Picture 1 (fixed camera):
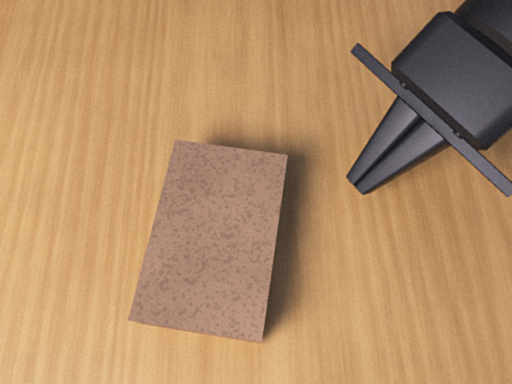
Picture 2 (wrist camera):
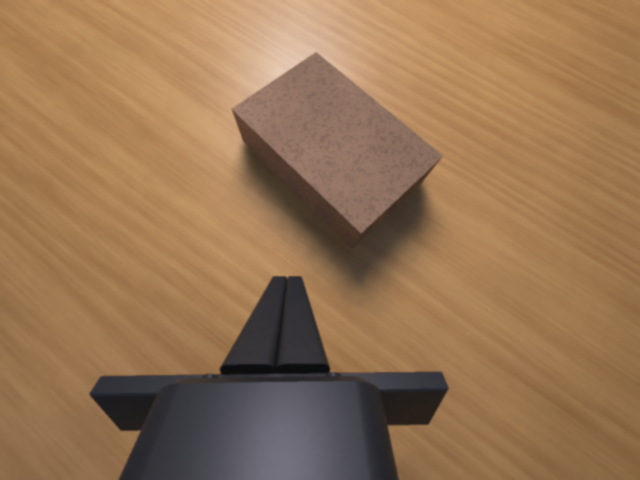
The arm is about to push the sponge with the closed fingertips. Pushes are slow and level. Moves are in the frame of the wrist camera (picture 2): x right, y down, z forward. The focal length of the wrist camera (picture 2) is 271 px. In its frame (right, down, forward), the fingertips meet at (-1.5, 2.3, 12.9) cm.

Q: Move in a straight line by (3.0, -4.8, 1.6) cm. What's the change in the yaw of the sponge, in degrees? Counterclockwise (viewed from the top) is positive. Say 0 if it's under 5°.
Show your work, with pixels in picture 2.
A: The push goes from (288, 289) to (346, 194).
In picture 2, it goes mostly up.
The center of mass is at (333, 147).
The push's line passes right of the center of mass.
Pushing up, right of the center of mass, turns it counterclockwise.
Answer: 17

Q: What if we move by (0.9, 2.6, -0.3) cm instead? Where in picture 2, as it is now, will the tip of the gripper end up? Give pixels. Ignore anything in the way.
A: (306, 345)
